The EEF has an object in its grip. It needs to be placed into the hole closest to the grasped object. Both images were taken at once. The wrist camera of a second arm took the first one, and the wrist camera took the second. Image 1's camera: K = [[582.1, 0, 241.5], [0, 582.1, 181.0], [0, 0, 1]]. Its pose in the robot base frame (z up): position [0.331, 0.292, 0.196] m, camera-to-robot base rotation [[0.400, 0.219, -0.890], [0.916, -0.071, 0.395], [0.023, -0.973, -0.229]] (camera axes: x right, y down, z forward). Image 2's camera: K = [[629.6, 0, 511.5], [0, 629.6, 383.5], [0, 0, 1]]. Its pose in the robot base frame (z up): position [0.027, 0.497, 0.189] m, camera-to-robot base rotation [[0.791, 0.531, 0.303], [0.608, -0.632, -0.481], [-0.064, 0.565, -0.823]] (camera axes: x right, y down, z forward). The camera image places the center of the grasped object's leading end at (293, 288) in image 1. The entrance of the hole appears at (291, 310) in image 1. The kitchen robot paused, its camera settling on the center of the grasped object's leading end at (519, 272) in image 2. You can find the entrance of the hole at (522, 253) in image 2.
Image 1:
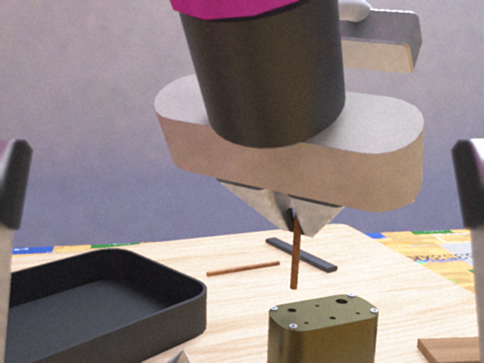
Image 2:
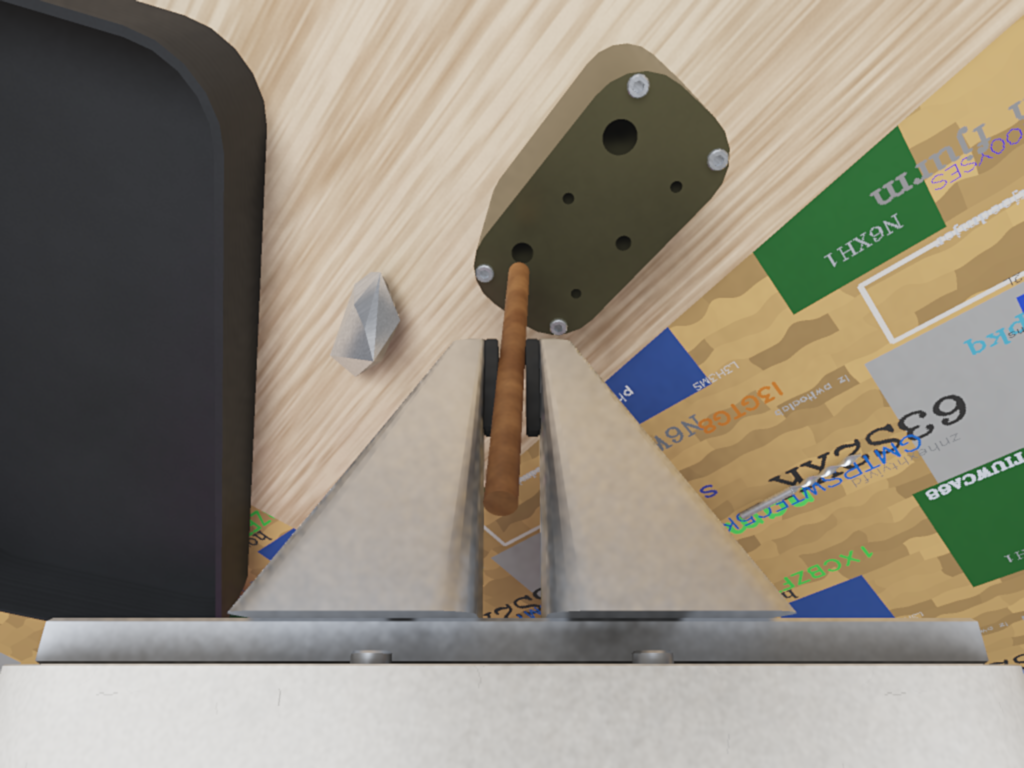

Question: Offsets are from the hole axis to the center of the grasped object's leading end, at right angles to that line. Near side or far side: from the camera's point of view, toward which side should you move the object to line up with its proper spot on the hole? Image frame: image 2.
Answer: Far side

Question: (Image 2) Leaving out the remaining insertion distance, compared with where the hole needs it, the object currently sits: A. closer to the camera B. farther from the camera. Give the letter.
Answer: A

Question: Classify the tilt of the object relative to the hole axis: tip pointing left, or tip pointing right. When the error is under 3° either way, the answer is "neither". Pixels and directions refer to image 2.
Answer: neither

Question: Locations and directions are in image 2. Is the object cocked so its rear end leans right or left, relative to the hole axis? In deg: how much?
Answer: Right, 1°
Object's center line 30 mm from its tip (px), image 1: (296, 239)
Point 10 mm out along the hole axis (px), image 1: (292, 294)
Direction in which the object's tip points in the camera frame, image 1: [-0.04, 0.97, 0.24]
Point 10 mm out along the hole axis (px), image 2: (520, 270)
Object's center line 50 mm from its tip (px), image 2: (508, 406)
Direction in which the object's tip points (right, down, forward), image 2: [0.04, -0.57, 0.82]
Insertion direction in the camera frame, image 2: [0.06, -0.56, 0.82]
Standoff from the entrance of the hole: 13.2 mm
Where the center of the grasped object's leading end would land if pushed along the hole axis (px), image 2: (522, 248)
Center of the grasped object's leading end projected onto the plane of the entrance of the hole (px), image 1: (292, 309)

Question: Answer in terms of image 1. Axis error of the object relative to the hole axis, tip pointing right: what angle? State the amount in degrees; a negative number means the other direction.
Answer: -1
